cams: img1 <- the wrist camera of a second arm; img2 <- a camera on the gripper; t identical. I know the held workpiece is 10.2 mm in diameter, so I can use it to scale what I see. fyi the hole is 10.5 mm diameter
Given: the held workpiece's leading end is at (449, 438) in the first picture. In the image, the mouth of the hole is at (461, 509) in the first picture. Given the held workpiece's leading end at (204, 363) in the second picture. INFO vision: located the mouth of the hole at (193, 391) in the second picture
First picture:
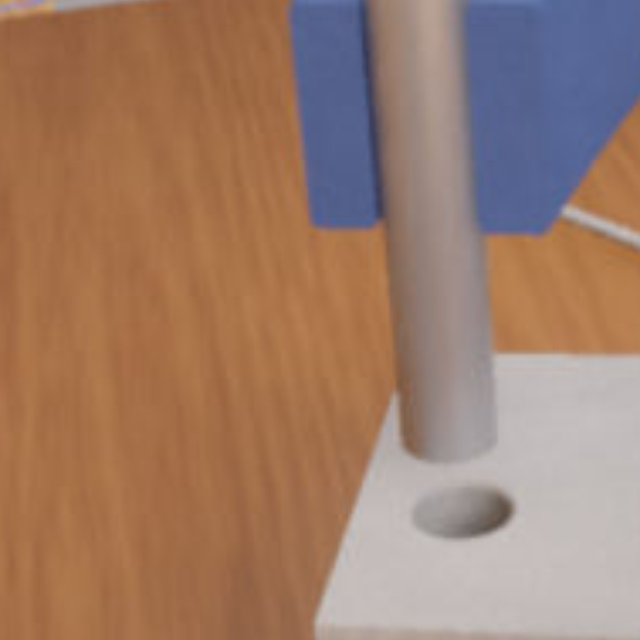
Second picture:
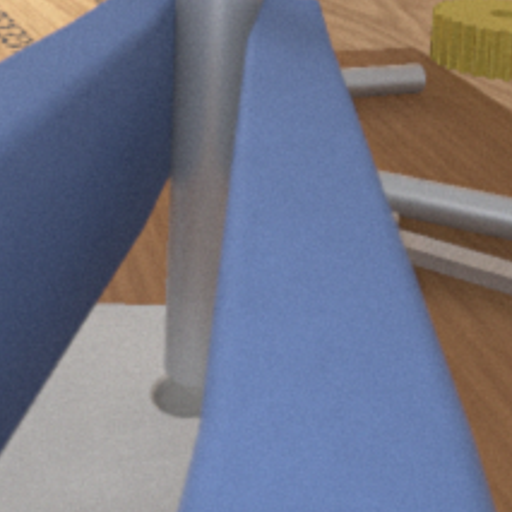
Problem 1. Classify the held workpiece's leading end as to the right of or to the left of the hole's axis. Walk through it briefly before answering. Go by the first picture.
Tip at (449, 438), hole at (461, 509)
Gap along the axis ≈ 6.4 mm
Pushed straight in, it lands at (453, 491)
Its miss has a component of 6.8 px to the left
Scale that way ≈ 9.54 px/mm
Offset = 6.8 / 9.54 = 0.7 mm
So: Left

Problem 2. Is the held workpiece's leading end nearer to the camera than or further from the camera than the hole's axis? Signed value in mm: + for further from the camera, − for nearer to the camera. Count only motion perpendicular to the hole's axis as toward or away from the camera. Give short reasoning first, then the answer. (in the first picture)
The first picture: tip at (449, 438), hole at (461, 509)
The second picture: tip at (204, 363), hole at (193, 391)
Let g be the gap along the axis, d the offset away from the first picture's camera, and s the offset to the right in the first picture
s ≈ -0.7 mm
In the first picture it looks 7.4 mm out along the axis: 0.85 g + 0.53 d = 7.4
In the second picture it looks 3.3 mm out along the axis: 0.83 g - 0.55 d - 0.07 s = 3.3
Solving: g = 6.4 mm, d = 3.7 mm
So: 3.7
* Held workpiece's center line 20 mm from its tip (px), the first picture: (437, 265)
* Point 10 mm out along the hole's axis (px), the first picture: (455, 426)
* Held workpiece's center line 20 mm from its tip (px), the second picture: (209, 218)
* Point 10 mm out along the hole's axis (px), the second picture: (196, 322)
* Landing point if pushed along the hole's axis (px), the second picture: (202, 408)
